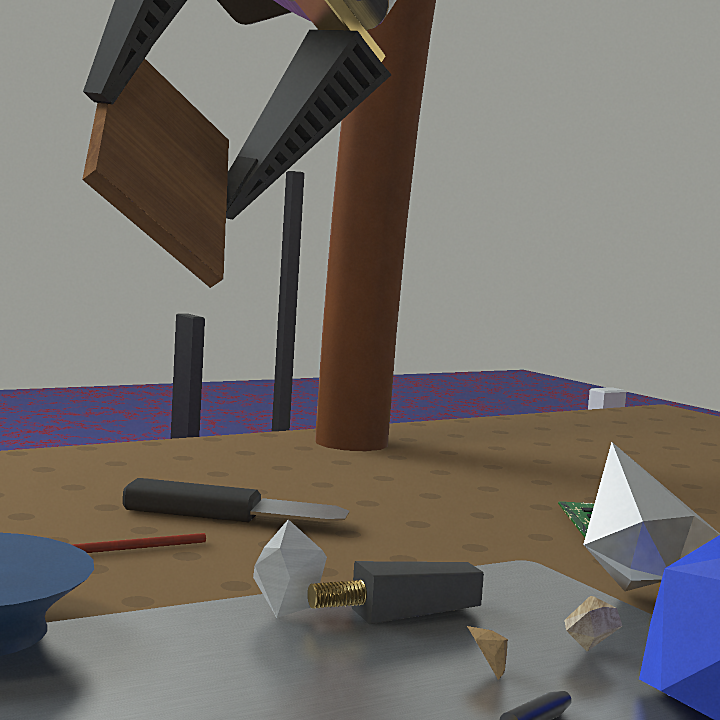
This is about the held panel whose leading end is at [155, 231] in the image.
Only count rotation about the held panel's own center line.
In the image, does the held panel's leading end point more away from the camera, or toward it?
toward
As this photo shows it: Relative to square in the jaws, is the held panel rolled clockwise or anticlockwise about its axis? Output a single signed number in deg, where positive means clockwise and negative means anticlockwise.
-5
